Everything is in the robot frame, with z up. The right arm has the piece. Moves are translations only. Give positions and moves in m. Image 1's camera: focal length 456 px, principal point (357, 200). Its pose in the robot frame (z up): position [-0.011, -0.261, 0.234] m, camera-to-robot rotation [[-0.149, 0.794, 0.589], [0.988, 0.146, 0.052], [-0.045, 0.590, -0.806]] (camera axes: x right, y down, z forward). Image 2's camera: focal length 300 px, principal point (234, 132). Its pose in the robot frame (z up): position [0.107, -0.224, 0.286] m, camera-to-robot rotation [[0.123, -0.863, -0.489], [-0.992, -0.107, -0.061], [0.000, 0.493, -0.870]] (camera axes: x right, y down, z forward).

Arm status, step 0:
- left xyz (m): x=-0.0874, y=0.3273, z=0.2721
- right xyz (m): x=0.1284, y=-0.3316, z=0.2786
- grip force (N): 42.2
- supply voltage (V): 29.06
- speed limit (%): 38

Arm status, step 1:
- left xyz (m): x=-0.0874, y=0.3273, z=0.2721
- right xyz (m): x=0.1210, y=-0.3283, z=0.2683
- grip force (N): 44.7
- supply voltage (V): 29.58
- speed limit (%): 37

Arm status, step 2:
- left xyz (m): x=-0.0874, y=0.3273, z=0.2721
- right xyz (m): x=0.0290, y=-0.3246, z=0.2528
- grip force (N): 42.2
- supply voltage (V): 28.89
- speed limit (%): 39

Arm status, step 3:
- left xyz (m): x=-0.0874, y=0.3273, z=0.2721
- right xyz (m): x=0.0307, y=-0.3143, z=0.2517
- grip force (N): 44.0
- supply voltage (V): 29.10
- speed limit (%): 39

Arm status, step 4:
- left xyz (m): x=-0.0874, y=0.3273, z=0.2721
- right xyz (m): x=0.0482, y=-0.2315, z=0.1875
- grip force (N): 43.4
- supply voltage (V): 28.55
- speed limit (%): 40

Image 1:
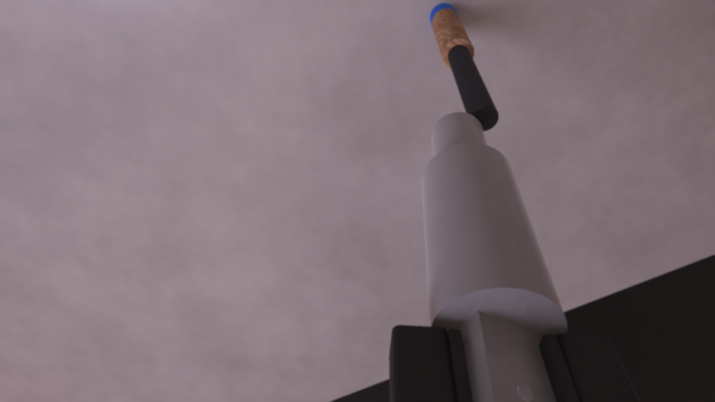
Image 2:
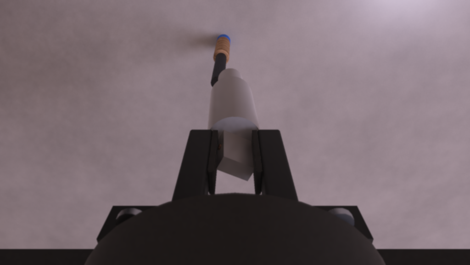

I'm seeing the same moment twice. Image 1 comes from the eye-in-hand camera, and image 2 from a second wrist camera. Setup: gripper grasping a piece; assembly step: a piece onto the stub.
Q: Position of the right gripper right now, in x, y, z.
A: x=0.0482, y=-0.2315, z=0.1875
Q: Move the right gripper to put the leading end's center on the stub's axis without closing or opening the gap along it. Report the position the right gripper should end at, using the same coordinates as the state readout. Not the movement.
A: x=0.0438, y=-0.2242, z=0.1875
